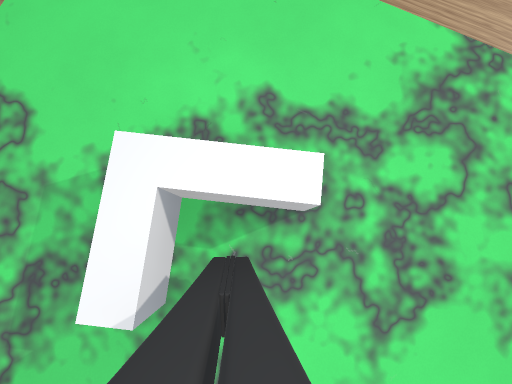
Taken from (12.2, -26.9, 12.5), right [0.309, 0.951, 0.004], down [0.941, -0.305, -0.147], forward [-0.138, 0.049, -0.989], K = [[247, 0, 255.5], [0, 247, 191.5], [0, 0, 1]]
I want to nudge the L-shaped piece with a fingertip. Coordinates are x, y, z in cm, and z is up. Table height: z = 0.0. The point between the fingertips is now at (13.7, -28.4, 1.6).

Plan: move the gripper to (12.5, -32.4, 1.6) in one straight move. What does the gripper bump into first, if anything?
The L-shaped piece
